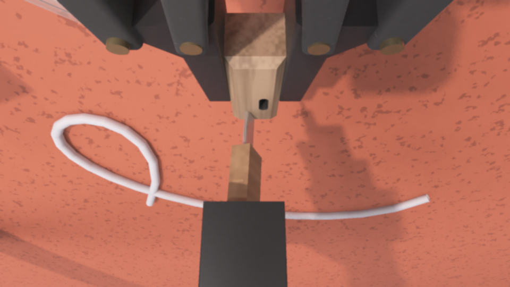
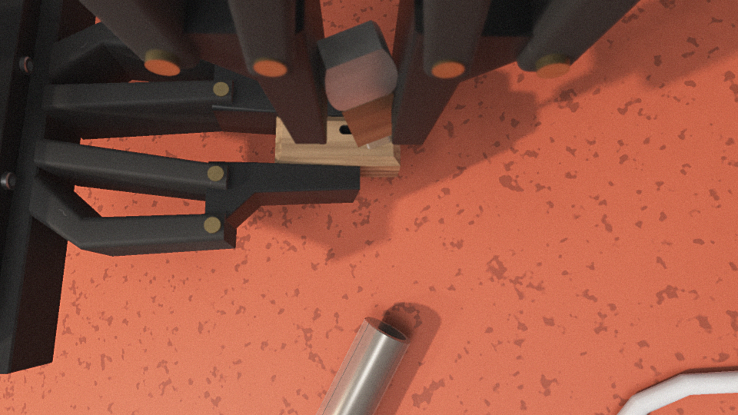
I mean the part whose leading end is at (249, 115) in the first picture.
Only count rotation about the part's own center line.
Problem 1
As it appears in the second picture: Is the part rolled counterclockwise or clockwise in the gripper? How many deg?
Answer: 20° counterclockwise

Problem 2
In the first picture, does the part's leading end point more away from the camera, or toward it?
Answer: away

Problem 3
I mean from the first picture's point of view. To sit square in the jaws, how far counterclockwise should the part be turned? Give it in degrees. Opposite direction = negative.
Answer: -20
